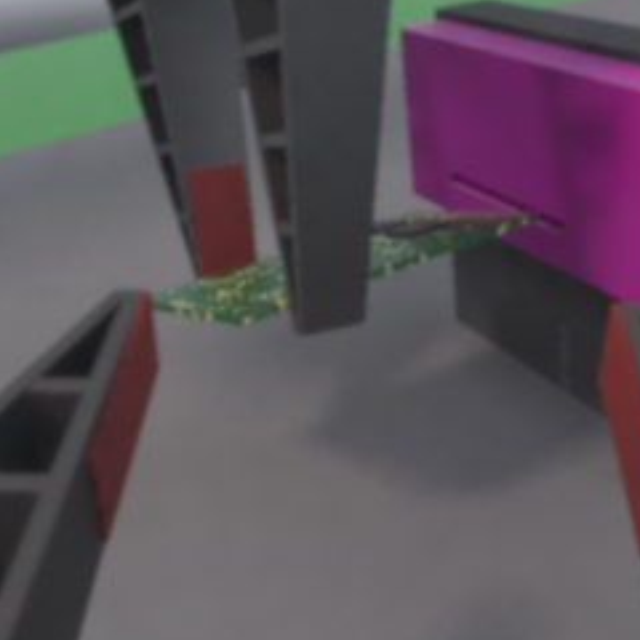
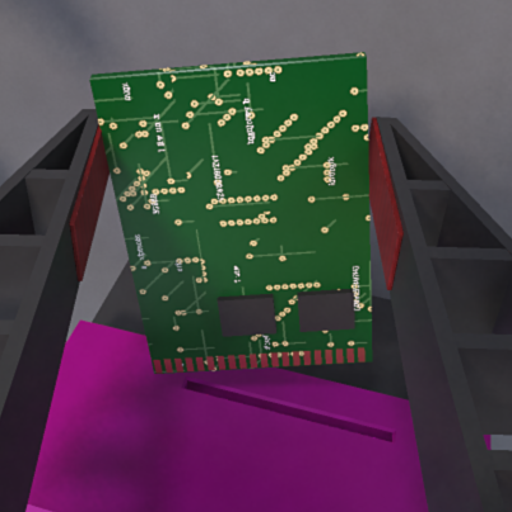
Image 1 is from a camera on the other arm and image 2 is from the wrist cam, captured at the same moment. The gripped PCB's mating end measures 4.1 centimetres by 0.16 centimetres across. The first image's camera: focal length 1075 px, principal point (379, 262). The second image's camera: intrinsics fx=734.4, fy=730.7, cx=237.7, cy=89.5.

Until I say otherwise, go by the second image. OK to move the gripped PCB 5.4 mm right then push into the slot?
Not yet. Tilt the gripped PCB's rear end 8° right, pivoting on its tip. Roll it 14° clockwise, as seen from its rear end. Then make that move, and guide it straight in.
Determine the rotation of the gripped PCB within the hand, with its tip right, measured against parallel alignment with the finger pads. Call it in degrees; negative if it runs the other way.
7
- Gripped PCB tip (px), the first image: (468, 216)
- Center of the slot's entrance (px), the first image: (502, 200)
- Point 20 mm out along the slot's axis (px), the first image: (420, 224)
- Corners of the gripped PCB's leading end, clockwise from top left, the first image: (409, 212), (536, 212), (538, 220), (410, 219)
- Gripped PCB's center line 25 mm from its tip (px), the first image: (369, 249)
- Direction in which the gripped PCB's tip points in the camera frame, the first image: [0.80, -0.28, 0.53]
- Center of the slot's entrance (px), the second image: (286, 408)
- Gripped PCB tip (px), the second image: (262, 365)
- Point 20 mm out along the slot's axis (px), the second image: (294, 336)
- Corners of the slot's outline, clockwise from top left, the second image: (187, 378), (393, 431), (392, 440), (184, 386)
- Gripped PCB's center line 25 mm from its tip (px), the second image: (250, 264)
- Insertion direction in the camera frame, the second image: [-0.04, 0.87, 0.48]
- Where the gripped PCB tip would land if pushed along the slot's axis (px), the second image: (258, 406)
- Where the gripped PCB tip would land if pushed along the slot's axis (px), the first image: (516, 202)
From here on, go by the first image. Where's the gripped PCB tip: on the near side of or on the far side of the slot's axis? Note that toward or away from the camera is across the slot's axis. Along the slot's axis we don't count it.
Near side
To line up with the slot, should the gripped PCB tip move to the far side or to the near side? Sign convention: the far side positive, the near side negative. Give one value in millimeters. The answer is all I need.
5.3
